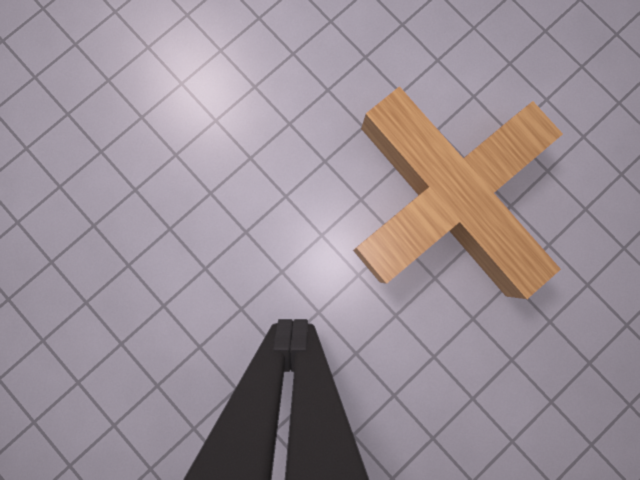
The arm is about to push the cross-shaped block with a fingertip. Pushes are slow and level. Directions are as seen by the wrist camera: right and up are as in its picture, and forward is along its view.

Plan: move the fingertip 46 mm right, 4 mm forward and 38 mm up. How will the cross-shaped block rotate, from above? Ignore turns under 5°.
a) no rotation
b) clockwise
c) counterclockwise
a

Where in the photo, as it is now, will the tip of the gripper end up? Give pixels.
(397, 239)

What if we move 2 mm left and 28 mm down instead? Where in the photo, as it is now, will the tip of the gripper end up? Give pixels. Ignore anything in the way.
(288, 394)
